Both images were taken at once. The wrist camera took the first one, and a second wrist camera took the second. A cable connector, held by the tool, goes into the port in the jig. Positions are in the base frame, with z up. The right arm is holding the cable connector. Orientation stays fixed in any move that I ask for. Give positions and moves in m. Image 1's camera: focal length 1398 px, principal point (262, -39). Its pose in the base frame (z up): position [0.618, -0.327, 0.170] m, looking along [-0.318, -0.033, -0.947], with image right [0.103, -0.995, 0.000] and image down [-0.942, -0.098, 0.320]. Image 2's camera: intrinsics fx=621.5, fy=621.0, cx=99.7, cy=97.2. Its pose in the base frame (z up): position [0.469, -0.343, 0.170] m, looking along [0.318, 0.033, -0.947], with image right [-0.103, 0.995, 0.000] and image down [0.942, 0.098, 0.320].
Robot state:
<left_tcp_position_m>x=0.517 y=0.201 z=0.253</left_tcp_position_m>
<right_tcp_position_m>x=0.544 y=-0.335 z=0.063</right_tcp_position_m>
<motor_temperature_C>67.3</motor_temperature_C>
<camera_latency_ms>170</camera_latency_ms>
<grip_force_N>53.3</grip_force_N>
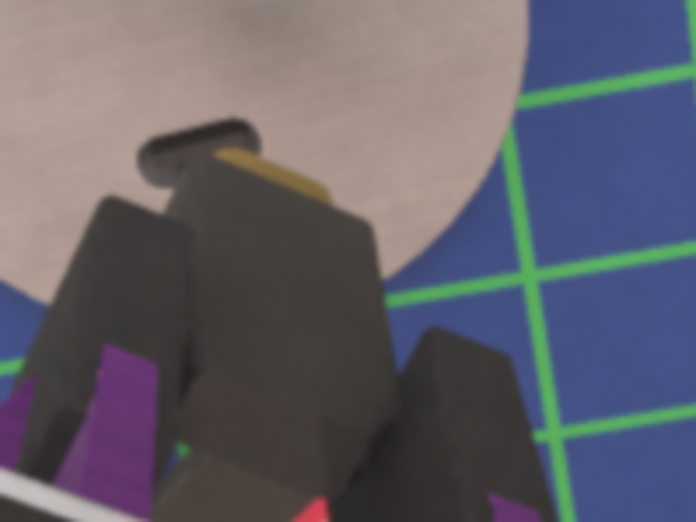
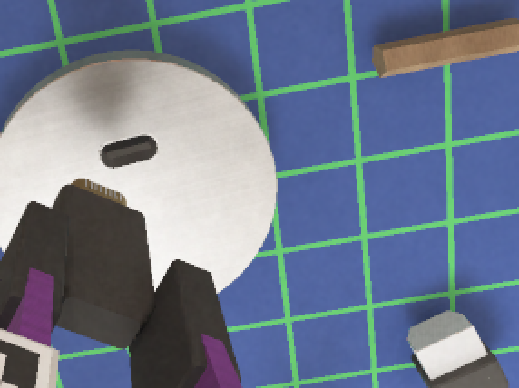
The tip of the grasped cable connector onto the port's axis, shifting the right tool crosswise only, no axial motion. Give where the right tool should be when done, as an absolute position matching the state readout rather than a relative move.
x=0.539 y=-0.327 z=0.063
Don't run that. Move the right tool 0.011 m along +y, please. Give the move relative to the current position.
x=0.000 y=0.011 z=0.000
